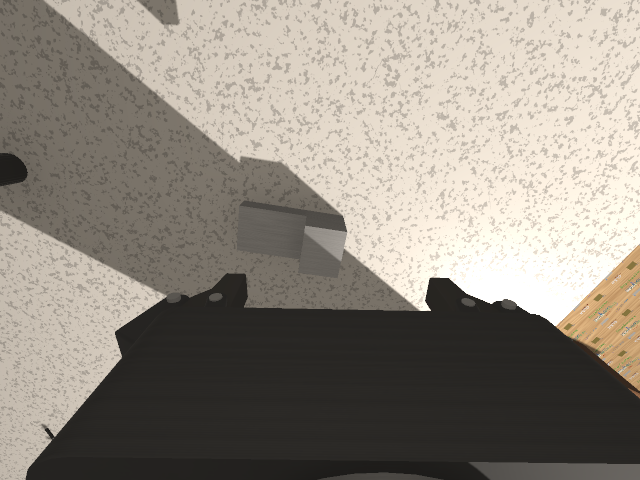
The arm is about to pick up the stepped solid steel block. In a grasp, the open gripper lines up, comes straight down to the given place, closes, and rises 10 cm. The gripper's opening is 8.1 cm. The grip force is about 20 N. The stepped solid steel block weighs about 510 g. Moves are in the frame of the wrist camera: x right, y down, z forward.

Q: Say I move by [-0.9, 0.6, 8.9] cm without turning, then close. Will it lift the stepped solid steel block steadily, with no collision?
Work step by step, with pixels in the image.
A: Open fingertips: [265, 274] and [371, 276]
Their height above the table: 2.6 cm
Way in: clear.
The fingers overlap it by 1.1 cm from their tips.
They meet a corner or a slope.
That's too steep for friction to hold.
Answer: No.

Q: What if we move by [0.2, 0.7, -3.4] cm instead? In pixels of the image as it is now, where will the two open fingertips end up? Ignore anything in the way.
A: [227, 323] and [472, 328]

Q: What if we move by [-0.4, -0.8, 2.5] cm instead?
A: [250, 264] and [401, 267]

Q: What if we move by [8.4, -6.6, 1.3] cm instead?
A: [423, 147] and [585, 152]

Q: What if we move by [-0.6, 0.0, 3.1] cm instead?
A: [250, 277] and [394, 280]

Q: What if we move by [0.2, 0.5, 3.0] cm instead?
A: [264, 285] and [409, 288]

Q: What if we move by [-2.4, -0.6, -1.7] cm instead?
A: [173, 278] and [383, 282]

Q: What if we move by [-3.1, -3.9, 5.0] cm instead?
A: [218, 210] and [348, 213]

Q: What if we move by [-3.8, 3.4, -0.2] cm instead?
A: [160, 363] and [343, 366]
